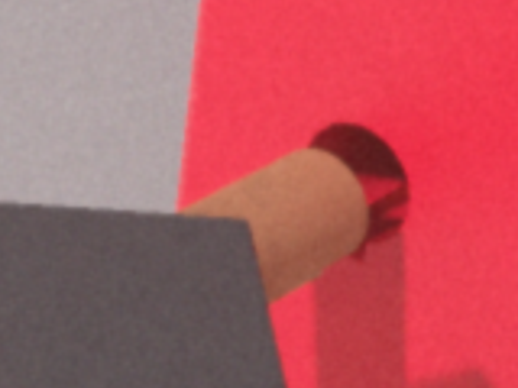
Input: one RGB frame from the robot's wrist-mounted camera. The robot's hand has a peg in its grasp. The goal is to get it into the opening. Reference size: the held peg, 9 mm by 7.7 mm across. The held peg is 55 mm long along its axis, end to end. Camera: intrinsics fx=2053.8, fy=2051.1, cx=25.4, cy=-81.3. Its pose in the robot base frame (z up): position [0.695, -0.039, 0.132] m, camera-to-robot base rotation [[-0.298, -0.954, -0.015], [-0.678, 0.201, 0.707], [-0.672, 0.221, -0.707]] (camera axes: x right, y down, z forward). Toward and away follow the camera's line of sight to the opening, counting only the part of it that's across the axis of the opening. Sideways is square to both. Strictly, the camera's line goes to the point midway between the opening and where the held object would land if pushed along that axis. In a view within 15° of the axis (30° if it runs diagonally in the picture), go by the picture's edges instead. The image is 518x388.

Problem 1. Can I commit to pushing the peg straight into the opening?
Yes. It's lined up and straight, so slide it straight in.
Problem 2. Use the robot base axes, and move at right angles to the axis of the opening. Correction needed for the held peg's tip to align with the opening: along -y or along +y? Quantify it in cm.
0.01 cm +y
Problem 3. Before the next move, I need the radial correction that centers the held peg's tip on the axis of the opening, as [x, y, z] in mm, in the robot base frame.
[0.0, 0.1, 0.0]
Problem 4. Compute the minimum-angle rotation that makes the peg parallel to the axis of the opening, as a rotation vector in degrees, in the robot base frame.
[0, 0, 0]
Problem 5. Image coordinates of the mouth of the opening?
[355, 183]
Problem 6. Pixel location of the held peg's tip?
[321, 202]
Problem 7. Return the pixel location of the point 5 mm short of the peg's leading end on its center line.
[278, 225]
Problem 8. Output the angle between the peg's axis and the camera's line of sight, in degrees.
40.5
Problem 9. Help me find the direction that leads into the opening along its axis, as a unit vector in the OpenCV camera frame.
[0.67, -0.22, 0.71]
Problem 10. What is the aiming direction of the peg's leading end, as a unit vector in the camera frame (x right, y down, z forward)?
[0.67, -0.22, 0.71]
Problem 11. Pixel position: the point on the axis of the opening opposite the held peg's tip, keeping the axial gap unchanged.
[321, 202]
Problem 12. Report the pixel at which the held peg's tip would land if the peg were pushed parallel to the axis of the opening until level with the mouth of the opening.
[355, 183]
